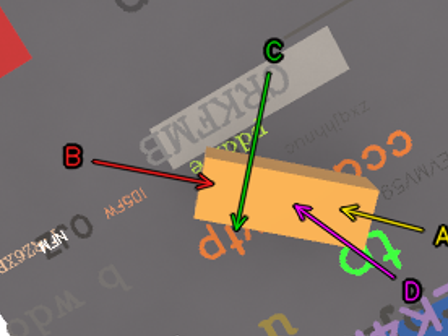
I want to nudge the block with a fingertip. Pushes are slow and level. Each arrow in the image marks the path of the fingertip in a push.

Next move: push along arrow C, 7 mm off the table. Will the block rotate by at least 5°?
Yes
